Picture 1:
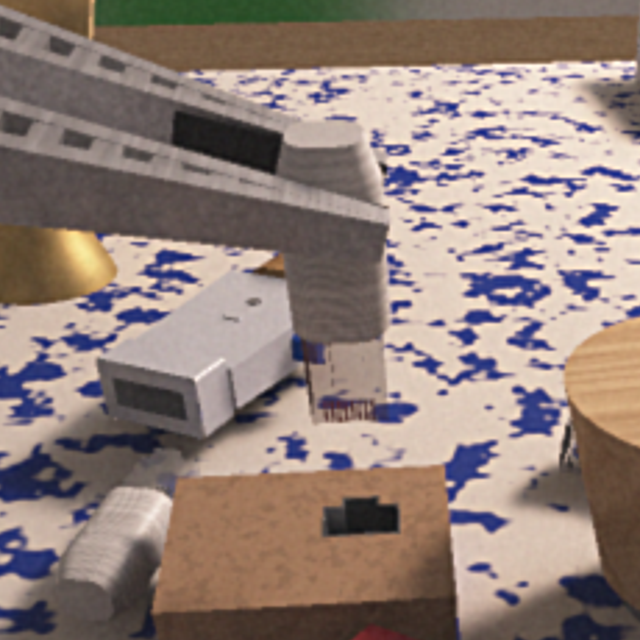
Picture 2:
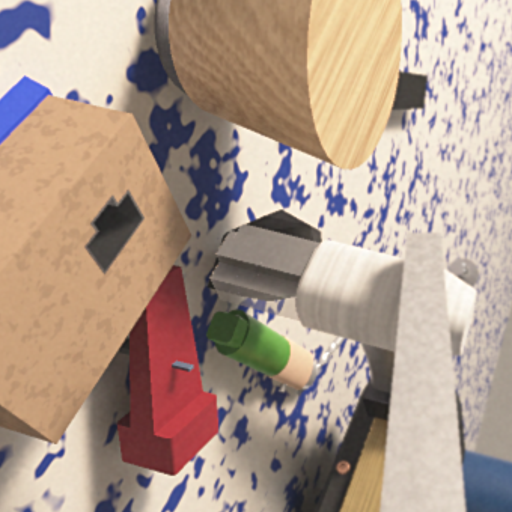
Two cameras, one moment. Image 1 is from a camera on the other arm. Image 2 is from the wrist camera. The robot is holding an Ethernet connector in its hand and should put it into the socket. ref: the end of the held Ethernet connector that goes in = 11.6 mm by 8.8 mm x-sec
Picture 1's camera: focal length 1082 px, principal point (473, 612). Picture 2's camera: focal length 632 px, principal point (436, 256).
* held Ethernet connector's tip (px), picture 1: (350, 410)
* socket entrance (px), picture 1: (361, 520)
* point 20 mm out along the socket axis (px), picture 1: (351, 420)
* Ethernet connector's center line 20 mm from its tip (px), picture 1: (339, 290)
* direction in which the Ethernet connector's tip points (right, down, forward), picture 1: [0.00, 0.71, 0.70]
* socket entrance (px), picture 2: (116, 231)
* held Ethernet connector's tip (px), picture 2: (230, 261)
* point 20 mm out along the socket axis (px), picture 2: (221, 258)
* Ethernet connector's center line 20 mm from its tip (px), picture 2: (341, 290)
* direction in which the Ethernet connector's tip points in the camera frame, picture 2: [-0.96, -0.24, 0.14]
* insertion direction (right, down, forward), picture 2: [-0.96, -0.24, 0.14]
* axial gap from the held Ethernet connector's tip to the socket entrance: 22 mm
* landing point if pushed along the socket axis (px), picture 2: (116, 231)
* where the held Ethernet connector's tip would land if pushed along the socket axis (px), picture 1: (361, 520)
